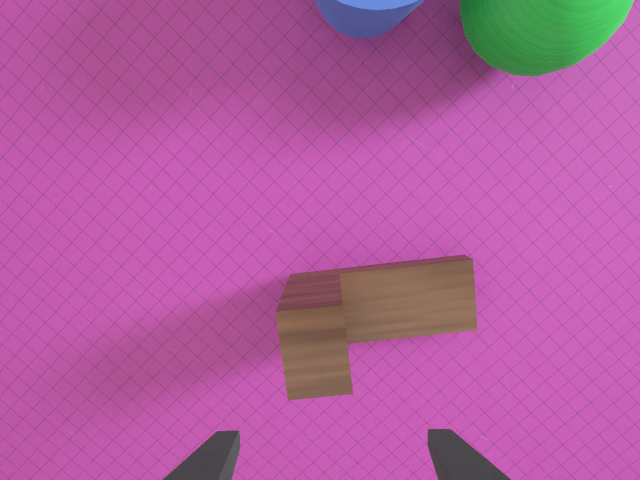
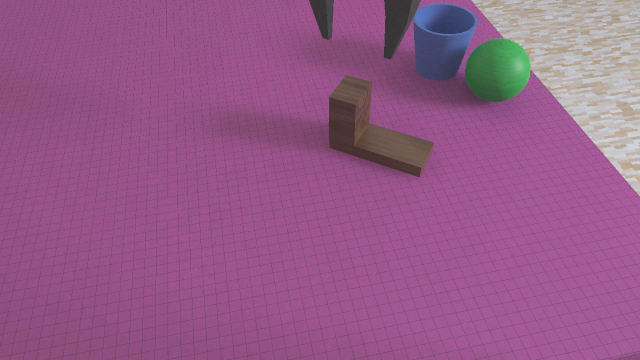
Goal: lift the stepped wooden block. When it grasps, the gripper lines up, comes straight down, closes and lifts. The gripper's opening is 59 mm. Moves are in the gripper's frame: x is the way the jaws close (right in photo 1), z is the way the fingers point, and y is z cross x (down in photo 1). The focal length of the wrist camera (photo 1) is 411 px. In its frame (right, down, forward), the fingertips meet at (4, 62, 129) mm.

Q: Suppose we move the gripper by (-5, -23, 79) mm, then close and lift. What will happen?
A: It's held firmly, and lifts cleanly.
